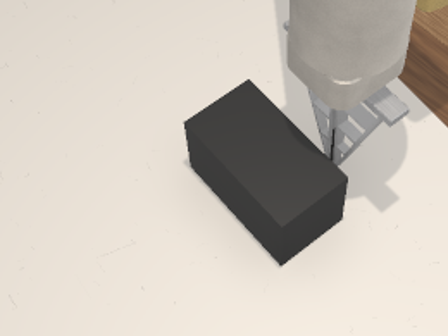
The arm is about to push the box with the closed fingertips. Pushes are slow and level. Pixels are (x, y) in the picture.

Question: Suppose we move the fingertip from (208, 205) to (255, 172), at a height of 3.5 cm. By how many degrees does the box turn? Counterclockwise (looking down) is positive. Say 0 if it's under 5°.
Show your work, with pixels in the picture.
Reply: In the picture, it goes mostly right.
The center of mass is at (264, 172). Projected to the push's height, it's at (264, 165).
The push's line passes through the center of mass.
Pushing right, through the center of mass, slides it with almost no turn.
Answer: 0
